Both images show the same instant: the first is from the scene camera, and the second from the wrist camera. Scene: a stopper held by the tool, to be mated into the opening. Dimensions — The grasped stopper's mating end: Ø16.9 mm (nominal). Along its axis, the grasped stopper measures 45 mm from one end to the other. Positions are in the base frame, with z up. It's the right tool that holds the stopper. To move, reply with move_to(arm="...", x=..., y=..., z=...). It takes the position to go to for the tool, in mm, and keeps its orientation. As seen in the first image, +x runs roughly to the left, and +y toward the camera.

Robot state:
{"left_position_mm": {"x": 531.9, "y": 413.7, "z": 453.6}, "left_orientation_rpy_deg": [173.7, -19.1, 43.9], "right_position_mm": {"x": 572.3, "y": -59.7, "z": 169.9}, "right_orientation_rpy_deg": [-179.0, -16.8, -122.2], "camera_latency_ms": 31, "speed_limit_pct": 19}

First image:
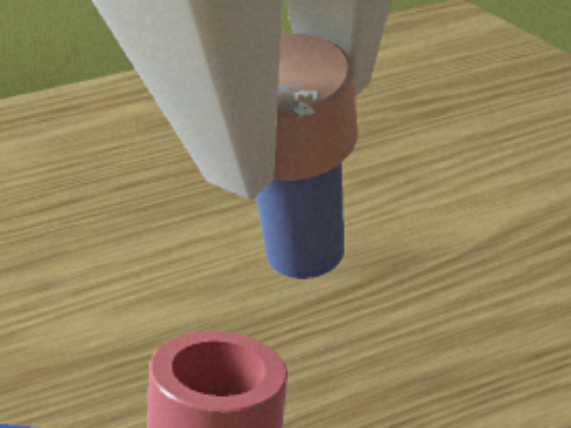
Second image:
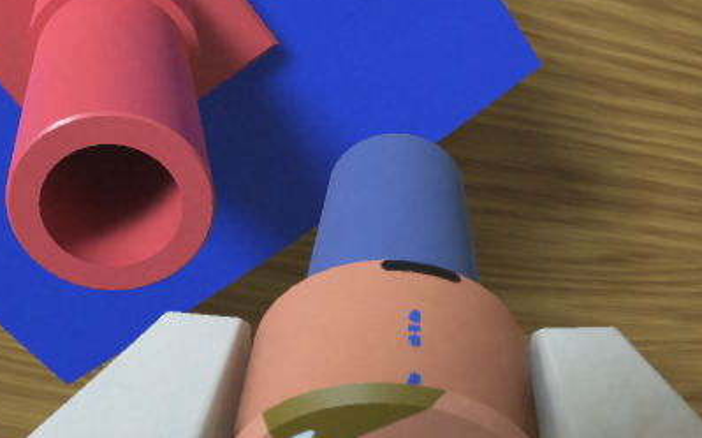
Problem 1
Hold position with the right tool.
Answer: move_to(arm="right", x=572.3, y=-59.7, z=169.9)
